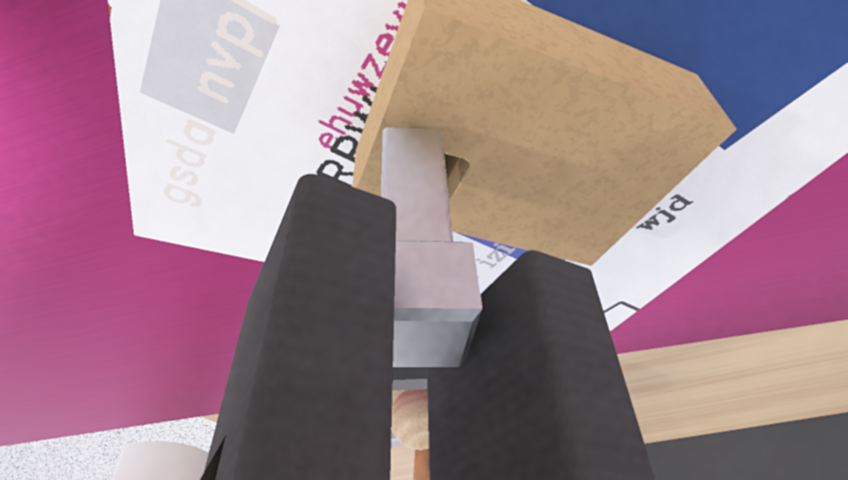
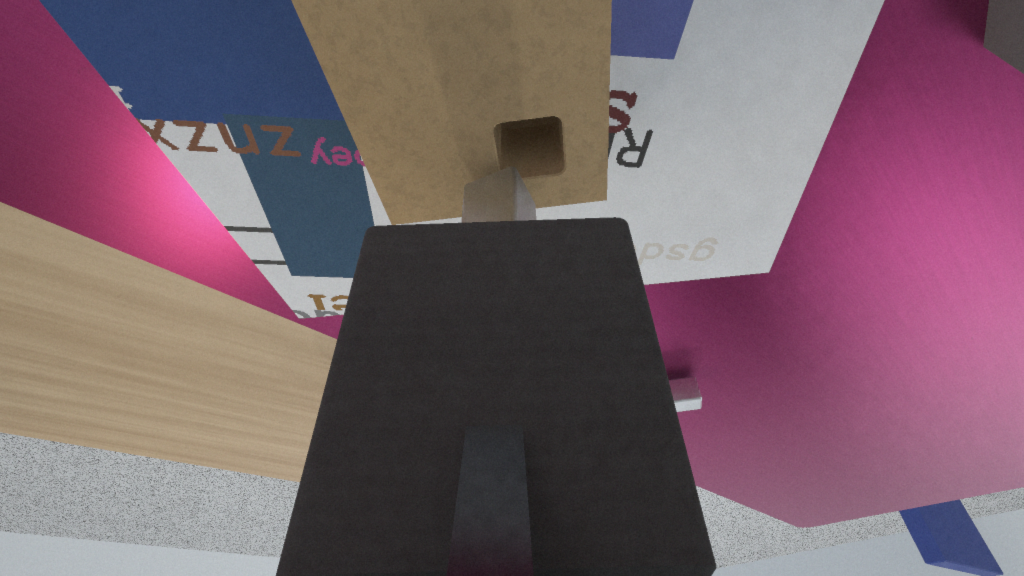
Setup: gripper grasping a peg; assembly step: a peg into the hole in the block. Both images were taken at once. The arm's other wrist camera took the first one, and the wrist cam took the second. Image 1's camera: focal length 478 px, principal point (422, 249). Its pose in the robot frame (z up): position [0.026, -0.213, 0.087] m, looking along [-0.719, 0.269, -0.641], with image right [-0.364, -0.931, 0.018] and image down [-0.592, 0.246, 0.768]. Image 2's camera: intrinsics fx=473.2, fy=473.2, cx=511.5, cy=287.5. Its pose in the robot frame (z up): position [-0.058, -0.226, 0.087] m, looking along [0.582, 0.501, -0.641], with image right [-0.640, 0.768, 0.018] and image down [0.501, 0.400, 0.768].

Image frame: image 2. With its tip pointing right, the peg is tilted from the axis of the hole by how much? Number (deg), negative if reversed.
+0.1

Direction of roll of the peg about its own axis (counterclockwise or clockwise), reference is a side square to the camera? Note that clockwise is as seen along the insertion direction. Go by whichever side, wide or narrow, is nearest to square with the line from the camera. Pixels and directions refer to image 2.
counterclockwise

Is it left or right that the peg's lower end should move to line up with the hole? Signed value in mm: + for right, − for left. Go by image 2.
+5

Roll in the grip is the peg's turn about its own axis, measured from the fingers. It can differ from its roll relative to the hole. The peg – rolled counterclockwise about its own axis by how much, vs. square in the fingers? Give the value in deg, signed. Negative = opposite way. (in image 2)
+22.6

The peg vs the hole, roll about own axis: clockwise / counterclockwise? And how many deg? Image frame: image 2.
16.6 degrees counterclockwise

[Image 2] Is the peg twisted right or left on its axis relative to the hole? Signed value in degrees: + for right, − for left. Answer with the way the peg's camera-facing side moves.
-16.6

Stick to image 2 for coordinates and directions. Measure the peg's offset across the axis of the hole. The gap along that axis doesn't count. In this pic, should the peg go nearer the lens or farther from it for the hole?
Nearer

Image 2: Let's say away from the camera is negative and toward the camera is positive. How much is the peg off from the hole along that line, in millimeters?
-7 mm

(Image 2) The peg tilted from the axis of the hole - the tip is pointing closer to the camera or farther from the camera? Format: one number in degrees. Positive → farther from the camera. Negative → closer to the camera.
+1.3

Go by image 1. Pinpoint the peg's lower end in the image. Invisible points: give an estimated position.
(411, 150)

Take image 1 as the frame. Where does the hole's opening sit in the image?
(433, 176)

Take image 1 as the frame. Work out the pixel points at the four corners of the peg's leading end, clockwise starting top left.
(386, 128), (438, 130), (433, 170), (385, 168)

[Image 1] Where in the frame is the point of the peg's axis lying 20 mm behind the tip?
(414, 245)

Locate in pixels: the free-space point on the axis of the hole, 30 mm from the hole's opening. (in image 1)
(440, 323)

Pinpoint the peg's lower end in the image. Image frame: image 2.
(500, 194)

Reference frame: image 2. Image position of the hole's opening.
(530, 150)

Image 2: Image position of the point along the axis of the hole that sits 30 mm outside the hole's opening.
(541, 301)

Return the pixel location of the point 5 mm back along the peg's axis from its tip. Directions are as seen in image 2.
(500, 214)

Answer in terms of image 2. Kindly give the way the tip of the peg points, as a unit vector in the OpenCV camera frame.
[-0.02, -0.75, 0.66]

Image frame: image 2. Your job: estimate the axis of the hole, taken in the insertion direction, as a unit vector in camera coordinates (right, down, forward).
[-0.02, -0.77, 0.64]

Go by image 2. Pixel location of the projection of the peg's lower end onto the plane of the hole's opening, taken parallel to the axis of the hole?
(500, 186)

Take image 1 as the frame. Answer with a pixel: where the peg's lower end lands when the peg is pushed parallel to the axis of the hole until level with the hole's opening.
(410, 141)

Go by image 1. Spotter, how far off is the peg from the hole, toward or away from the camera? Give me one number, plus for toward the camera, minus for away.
+8 mm

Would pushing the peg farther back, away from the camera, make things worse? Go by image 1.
No

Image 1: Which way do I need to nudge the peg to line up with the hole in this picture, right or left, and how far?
Right, 4 mm
